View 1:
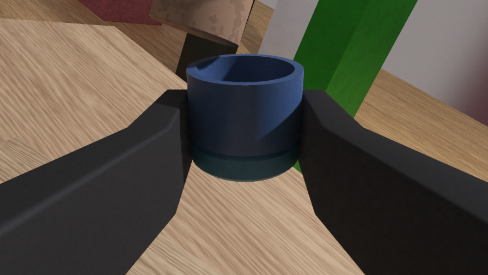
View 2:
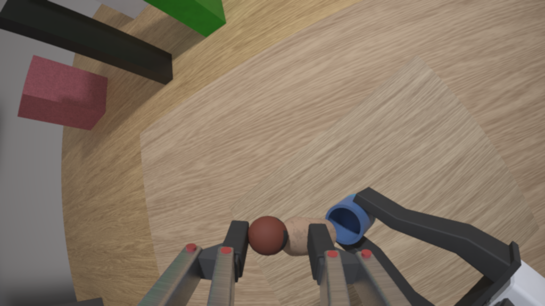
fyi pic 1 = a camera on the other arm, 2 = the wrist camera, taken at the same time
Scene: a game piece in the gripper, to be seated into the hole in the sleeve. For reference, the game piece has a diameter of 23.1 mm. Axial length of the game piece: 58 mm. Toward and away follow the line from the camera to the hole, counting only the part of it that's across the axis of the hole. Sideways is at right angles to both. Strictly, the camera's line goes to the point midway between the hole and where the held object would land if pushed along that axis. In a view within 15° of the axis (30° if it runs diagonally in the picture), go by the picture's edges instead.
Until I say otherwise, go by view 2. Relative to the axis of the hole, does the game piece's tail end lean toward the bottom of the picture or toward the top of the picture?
up

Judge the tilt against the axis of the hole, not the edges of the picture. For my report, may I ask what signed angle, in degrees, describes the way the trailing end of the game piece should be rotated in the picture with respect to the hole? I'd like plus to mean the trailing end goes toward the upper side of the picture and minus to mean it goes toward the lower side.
-20.2°

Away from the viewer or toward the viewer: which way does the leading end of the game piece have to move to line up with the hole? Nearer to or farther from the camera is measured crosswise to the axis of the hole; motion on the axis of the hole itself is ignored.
toward

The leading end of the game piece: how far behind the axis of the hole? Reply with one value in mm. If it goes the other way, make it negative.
14.5
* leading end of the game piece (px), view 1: [194, 32]
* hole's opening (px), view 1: [245, 67]
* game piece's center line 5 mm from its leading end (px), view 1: [200, 13]
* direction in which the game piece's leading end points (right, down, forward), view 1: [-0.31, 0.94, 0.16]
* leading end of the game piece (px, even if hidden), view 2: [321, 236]
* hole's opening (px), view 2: [343, 225]
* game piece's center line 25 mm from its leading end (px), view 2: [296, 236]
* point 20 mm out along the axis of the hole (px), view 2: [327, 238]
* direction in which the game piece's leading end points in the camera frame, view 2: [0.72, 0.24, 0.65]
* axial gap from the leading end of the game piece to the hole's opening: 6.7 mm
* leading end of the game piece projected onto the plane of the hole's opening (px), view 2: [326, 232]
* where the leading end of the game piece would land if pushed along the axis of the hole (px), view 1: [195, 59]

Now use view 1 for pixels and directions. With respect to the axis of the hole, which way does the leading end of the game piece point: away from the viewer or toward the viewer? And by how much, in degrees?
14.6° toward

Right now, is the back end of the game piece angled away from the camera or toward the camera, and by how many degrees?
Away from the camera, 14.6 degrees
